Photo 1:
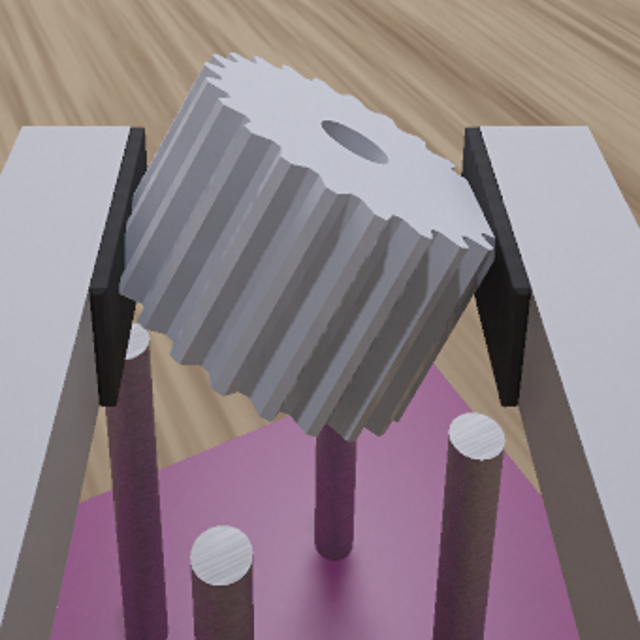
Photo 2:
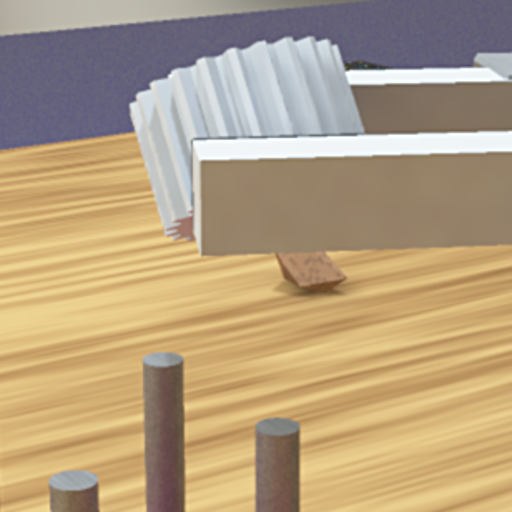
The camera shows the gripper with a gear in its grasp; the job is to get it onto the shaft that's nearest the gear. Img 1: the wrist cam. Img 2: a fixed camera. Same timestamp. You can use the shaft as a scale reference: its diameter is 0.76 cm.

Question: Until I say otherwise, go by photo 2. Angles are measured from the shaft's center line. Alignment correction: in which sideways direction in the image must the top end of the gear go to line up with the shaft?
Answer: Right
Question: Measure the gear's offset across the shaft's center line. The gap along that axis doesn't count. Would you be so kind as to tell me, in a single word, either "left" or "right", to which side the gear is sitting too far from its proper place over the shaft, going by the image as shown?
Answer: left
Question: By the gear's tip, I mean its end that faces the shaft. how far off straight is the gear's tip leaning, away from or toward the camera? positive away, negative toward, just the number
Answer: -27°
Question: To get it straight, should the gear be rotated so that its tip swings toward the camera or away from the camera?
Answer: Away from the camera
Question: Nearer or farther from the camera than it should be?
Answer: farther
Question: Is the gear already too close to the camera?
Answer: No
